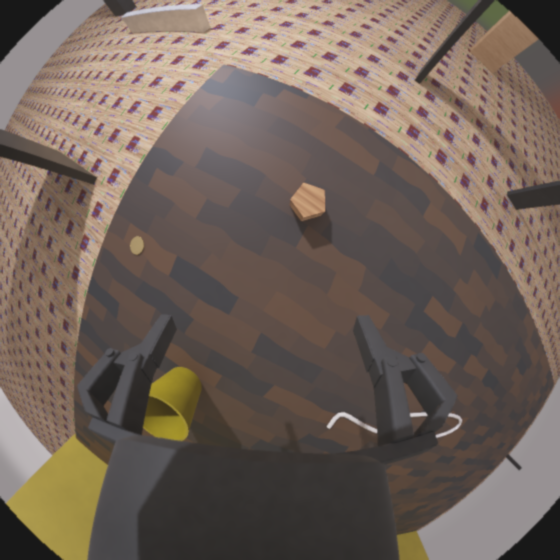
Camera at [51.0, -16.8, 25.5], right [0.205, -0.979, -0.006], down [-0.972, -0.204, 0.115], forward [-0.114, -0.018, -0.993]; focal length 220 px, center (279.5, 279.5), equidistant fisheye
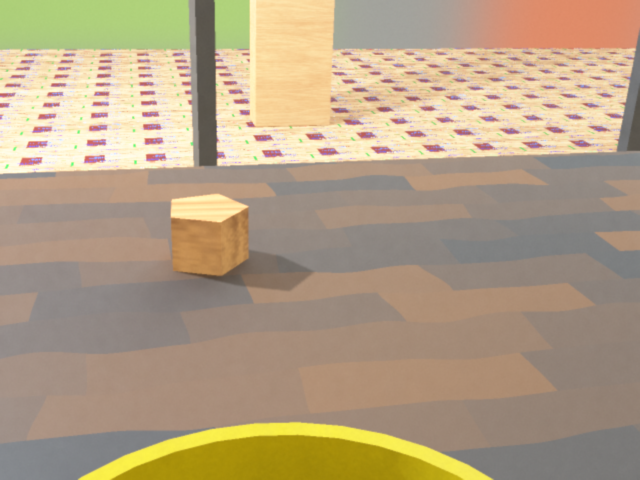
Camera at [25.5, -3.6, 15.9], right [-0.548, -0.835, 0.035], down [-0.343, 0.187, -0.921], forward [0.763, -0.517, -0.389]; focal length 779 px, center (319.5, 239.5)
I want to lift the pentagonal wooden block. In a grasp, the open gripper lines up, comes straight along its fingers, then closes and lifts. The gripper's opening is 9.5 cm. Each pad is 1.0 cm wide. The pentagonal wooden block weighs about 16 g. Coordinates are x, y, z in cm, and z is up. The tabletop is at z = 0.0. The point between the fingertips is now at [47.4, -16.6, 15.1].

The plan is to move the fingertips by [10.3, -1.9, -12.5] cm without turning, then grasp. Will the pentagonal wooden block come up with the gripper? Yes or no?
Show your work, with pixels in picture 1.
Open fingertips: [264, 196] and [352, 198]
Their height above the table: 2.6 cm
Way in: clear.
The fingers overlap it by 0.4 cm from their tips.
Width at the pads: 3.5 cm
Once gripped, the pads press on it head-on.
Weight: about 16 g
Center of mass: [308, 202]
The pads can hold that.
Answer: Yes

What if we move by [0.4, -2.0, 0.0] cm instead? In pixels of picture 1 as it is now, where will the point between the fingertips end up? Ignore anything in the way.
[301, 326]

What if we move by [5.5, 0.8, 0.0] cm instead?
[266, 210]

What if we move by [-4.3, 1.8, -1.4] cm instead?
[222, 374]

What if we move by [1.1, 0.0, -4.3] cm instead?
[270, 290]

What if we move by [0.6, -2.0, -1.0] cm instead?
[302, 316]

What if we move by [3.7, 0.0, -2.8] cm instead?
[277, 251]

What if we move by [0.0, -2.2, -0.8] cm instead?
[302, 328]

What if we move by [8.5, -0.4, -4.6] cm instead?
[297, 186]
